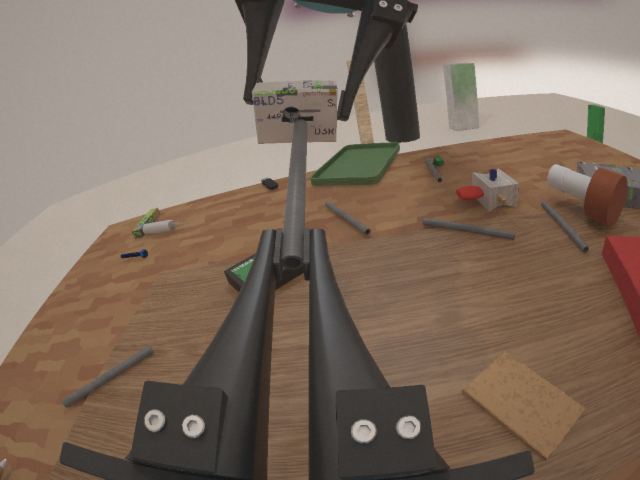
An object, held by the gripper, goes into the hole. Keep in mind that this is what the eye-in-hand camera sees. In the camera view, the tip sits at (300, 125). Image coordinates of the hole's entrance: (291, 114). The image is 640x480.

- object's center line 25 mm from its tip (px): (298, 151)
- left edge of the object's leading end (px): (293, 124)
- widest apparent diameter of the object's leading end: 14 px
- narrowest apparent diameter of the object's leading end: 12 px
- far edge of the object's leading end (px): (299, 131)
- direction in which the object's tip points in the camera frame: [-0.02, -0.73, 0.69]
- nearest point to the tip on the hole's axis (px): (291, 115)
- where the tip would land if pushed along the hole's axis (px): (300, 125)
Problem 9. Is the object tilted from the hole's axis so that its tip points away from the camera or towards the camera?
towards
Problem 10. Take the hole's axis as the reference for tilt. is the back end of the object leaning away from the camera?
yes
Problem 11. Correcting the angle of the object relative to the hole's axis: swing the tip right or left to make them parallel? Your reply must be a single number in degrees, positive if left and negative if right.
-1
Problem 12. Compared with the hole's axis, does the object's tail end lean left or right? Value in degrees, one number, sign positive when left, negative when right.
-1
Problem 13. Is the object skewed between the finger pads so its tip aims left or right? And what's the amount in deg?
0°
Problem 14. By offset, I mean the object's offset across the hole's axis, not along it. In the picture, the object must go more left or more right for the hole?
More left
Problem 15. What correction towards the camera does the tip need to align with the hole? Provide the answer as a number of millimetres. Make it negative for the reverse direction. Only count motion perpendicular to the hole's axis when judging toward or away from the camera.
5.1
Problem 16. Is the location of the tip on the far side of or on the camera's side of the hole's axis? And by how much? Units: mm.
5.1 mm to the far side
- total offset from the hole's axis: 7.3 mm
